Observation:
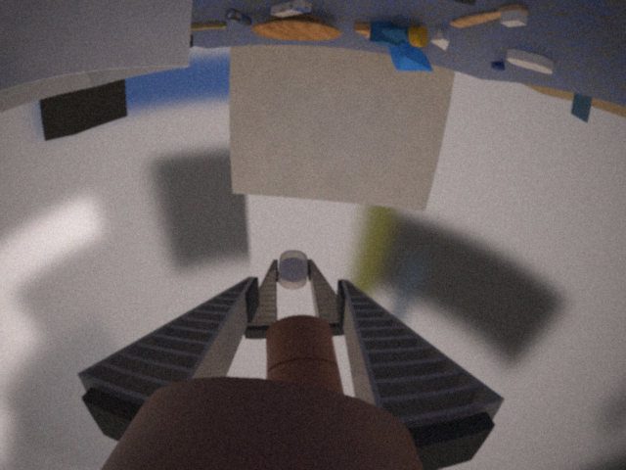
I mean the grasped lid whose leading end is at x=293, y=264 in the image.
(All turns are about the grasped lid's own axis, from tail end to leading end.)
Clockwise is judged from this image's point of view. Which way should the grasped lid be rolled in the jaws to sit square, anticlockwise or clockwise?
anticlockwise
